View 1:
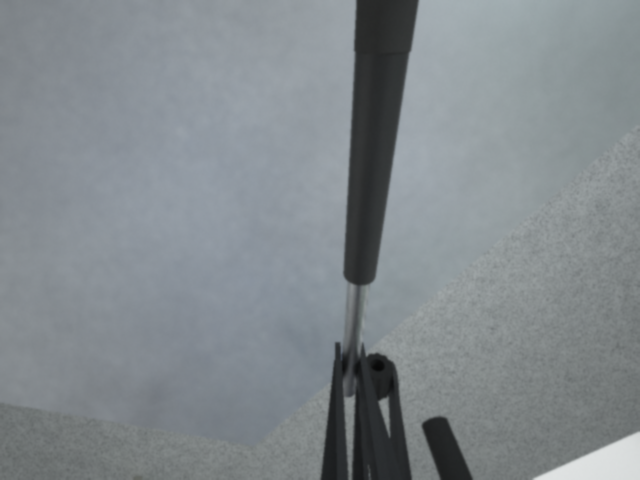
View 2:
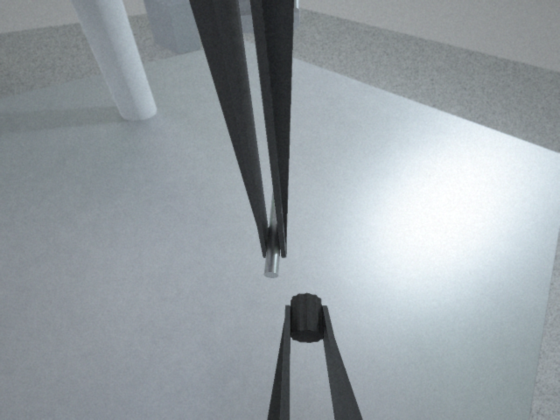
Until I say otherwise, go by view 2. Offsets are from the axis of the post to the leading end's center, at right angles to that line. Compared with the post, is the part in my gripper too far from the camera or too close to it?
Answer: It's too far from the camera.
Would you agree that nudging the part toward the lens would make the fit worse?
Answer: No
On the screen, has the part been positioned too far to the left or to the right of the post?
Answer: It has been positioned too far to the right.
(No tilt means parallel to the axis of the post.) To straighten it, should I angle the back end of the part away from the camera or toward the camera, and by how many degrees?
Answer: Away from the camera, 9.5 degrees
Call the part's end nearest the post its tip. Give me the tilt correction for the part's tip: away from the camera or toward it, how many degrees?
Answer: Toward the camera, 9.5°
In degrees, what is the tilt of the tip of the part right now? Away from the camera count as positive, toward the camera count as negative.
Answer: +9.5°
